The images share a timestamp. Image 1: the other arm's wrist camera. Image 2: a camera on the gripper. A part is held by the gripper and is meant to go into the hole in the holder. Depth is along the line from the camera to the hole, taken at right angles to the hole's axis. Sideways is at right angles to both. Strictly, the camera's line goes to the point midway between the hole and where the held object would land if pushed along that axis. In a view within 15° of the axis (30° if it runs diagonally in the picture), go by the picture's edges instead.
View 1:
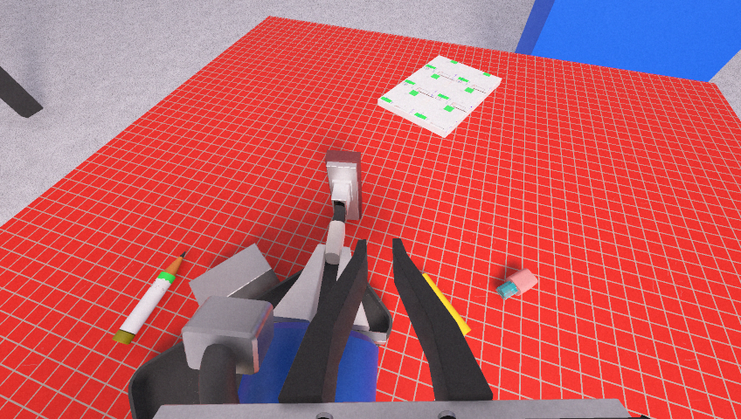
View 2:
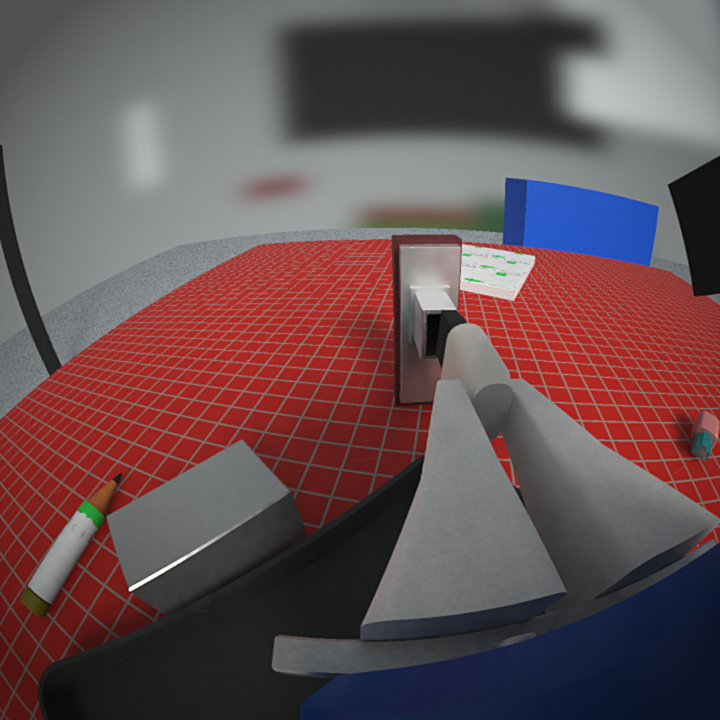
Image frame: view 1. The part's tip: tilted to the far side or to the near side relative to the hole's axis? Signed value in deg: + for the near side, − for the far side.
1

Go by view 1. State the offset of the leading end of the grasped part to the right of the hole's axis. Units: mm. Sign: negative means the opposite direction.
1.7

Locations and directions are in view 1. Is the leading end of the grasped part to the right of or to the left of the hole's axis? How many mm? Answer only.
1.7 mm right

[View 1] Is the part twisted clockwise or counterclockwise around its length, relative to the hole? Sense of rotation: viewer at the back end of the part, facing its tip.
clockwise

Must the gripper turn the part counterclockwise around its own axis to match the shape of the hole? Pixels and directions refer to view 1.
yes

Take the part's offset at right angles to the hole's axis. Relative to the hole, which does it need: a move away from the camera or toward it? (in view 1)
away
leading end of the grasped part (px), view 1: (340, 211)
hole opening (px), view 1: (339, 207)
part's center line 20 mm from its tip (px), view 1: (337, 230)
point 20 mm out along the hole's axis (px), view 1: (336, 225)
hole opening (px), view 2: (438, 335)
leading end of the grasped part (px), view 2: (449, 332)
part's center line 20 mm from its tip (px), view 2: (464, 361)
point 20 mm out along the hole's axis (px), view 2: (449, 361)
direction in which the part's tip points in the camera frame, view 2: [0.00, -0.54, 0.84]
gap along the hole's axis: 7.9 mm
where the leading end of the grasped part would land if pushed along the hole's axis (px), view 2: (445, 322)
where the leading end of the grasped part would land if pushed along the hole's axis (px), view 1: (342, 204)
